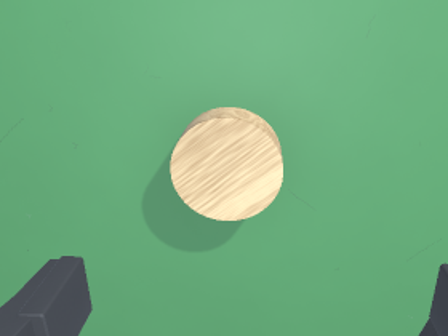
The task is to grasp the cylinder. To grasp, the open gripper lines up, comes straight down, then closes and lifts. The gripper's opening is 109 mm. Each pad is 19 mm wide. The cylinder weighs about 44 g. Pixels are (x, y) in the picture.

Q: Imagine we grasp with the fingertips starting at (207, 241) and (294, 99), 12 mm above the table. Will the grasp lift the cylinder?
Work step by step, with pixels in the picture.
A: Way in: clear.
The fingers overlap it by 10 mm from their tips.
Width at the pads: 63 mm
Once gripped, the pads press on it about 10° from head-on.
Weight: about 44 g
Center of mass: (228, 164), 13 mm horizontally from the middle of where it's gripped
The pads can hold that.
Answer: Yes
